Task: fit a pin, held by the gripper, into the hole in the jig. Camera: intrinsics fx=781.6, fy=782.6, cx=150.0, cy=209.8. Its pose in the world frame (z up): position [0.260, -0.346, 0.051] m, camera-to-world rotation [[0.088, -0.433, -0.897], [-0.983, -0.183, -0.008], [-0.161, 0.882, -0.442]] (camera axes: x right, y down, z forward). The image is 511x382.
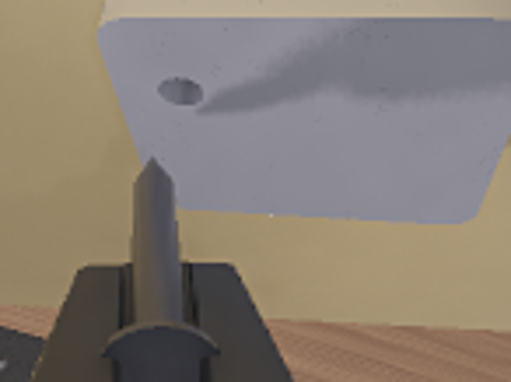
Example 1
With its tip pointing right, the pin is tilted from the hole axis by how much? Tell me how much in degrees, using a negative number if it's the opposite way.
-6

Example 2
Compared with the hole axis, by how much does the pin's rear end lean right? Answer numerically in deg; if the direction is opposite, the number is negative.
6

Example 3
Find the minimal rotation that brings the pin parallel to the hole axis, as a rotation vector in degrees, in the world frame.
[-6, -32, 0]

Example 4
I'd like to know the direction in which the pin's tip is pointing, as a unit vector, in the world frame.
[-0.53, 0.10, -0.84]

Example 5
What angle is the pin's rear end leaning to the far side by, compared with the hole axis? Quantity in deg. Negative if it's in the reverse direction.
-32

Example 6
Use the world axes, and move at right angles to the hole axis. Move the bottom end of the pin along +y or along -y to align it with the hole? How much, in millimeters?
-y, 2 mm

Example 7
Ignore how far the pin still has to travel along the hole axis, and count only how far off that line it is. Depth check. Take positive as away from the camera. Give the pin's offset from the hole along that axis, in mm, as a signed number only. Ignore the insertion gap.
+5

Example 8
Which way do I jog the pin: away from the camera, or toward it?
toward

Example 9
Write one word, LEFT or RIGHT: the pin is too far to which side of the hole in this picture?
LEFT

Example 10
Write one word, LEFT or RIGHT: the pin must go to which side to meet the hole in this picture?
RIGHT

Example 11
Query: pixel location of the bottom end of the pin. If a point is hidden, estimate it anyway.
[152, 158]

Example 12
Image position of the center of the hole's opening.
[181, 92]

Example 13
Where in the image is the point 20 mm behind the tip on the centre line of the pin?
[155, 232]

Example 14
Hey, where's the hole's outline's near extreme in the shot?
[183, 78]

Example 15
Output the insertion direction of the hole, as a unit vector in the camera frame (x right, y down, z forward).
[0.16, -0.88, 0.44]

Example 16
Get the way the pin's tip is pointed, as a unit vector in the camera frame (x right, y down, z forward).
[-0.01, -0.53, 0.85]

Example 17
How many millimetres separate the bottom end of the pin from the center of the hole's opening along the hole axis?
9 mm

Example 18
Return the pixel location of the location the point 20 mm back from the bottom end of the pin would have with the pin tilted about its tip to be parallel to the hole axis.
[129, 281]

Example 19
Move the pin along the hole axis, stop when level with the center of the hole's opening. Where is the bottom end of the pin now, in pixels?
[162, 108]

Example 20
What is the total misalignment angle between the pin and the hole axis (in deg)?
33°
